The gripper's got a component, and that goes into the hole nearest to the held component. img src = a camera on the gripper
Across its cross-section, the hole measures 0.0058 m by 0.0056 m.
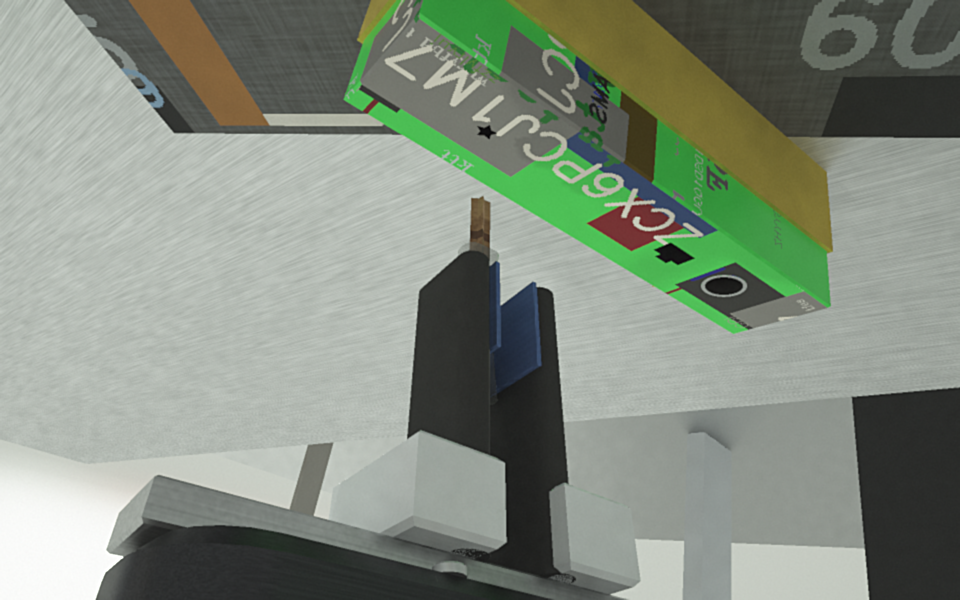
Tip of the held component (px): (479, 201)
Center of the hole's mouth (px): (486, 131)
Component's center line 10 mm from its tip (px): (479, 234)
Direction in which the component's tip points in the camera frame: [0.02, -0.86, 0.51]
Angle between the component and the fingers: 9°
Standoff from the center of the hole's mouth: 25 mm
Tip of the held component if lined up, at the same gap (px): (470, 206)
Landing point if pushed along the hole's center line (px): (495, 125)

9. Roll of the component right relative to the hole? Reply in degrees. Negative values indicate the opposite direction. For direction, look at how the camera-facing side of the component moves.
0

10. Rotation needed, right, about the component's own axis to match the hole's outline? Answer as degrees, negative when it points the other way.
0

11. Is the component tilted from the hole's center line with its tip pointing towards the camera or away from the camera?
Away

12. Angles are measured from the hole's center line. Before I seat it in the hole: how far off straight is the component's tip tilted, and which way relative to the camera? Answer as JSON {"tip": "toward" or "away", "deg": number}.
{"tip": "away", "deg": 4}

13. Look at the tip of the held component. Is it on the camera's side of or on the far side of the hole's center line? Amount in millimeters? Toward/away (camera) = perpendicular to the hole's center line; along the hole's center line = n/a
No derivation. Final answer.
Camera's side, 3 mm

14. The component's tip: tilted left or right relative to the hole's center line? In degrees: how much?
Left, 8°
